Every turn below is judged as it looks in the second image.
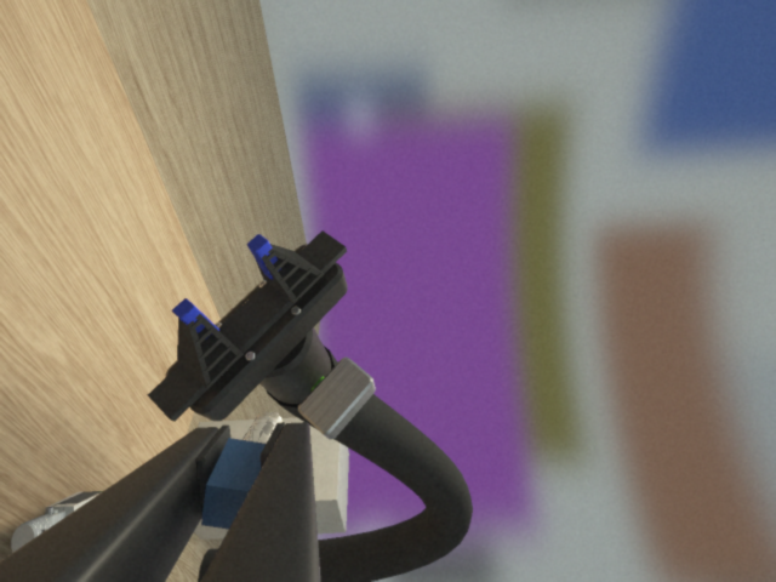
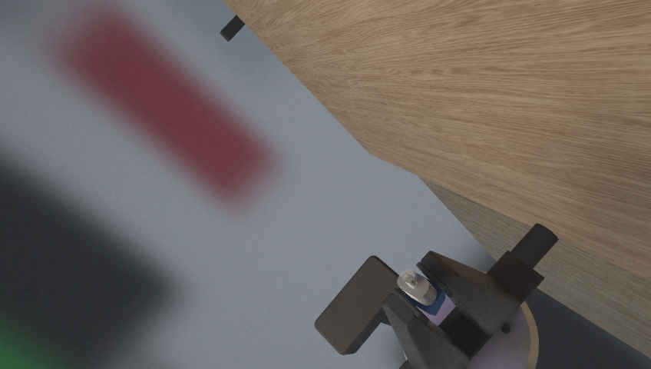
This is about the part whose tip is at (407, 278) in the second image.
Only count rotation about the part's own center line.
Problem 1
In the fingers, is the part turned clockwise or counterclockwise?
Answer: counterclockwise
